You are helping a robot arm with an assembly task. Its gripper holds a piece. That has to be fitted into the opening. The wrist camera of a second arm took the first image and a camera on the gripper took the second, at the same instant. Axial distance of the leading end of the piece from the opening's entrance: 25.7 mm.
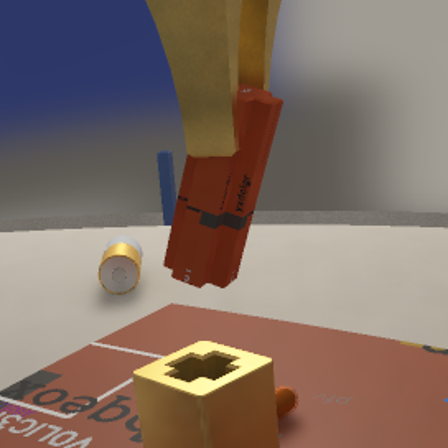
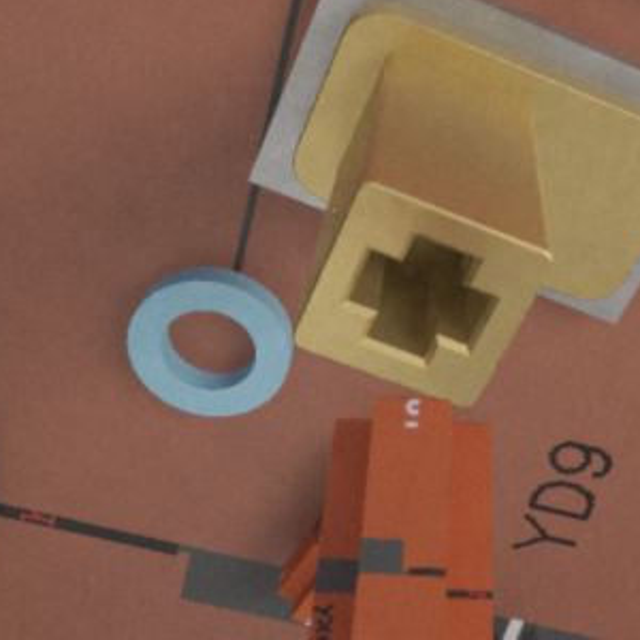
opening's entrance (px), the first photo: (202, 365)
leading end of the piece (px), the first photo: (199, 273)
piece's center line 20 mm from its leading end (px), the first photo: (216, 201)
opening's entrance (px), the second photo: (419, 301)
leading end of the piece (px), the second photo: (414, 438)
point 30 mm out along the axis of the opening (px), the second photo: (406, 451)
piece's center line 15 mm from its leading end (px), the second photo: (406, 567)
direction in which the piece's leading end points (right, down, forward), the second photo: [0.04, -0.68, 0.73]
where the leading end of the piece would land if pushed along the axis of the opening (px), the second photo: (423, 312)
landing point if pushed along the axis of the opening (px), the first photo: (209, 365)
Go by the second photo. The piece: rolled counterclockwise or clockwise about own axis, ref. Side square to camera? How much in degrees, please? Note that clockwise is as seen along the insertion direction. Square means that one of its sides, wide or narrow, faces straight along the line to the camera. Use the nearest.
counterclockwise, 2°
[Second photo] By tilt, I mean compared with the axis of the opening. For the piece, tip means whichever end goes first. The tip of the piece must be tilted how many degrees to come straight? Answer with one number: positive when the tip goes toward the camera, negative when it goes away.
-19°
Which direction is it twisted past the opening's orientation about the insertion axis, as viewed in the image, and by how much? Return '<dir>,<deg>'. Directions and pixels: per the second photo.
counterclockwise,22
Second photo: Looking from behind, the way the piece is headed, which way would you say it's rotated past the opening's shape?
Counterclockwise.
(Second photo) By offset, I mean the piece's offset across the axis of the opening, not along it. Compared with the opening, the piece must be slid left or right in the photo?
Left
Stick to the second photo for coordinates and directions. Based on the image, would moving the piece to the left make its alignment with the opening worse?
No
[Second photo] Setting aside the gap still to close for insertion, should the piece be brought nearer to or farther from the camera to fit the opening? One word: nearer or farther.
nearer
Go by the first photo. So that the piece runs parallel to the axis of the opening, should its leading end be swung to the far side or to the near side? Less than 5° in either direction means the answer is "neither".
near side
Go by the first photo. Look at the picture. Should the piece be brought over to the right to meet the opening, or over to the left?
left
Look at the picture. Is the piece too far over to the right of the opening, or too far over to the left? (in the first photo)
right
